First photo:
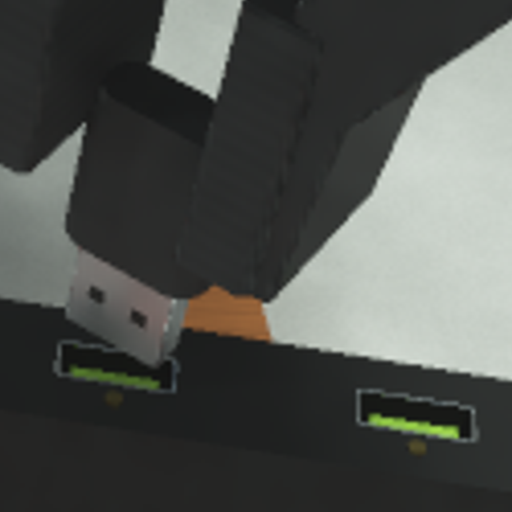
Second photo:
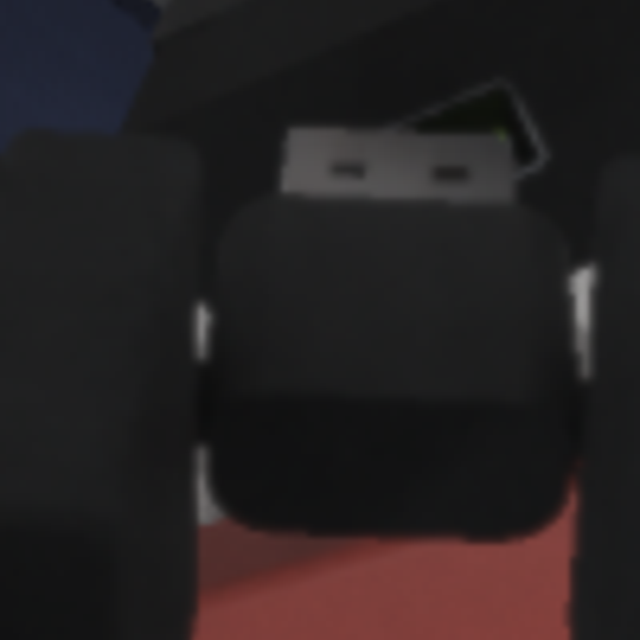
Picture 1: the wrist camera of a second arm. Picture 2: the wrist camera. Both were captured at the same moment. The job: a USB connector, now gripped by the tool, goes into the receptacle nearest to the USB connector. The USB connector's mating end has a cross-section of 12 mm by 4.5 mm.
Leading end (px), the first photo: (119, 332)
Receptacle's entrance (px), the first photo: (116, 367)
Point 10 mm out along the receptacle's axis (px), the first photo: (132, 298)
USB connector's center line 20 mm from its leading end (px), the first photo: (153, 197)
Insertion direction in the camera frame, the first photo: [-0.10, 0.69, 0.72]
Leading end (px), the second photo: (399, 168)
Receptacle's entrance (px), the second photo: (421, 165)
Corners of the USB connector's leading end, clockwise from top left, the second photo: (288, 125), (512, 134), (508, 210), (286, 201)
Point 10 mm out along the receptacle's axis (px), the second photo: (412, 232)
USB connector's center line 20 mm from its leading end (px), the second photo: (392, 337)
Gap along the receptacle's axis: 4 mm
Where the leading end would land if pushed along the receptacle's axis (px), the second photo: (402, 145)
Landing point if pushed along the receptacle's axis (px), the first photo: (114, 357)
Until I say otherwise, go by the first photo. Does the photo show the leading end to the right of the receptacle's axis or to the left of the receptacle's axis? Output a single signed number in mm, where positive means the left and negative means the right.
1
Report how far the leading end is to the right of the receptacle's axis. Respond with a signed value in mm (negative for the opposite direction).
-1
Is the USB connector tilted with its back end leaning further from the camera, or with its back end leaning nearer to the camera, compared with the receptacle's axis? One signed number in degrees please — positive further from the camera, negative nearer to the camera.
-3.4
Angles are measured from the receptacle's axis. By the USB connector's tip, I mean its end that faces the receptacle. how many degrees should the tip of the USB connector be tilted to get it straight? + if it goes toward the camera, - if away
+3.4°
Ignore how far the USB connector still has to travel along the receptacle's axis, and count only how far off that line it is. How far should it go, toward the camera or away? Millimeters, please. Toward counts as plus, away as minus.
+1 mm
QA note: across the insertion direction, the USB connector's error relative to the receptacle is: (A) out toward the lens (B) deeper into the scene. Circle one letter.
B
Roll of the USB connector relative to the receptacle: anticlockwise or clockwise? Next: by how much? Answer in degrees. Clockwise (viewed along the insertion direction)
Clockwise, 28.0 degrees
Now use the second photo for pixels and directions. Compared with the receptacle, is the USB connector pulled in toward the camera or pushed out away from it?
Pulled in
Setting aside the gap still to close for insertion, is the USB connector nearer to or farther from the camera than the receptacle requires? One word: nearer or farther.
nearer
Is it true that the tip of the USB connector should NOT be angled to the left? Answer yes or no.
yes
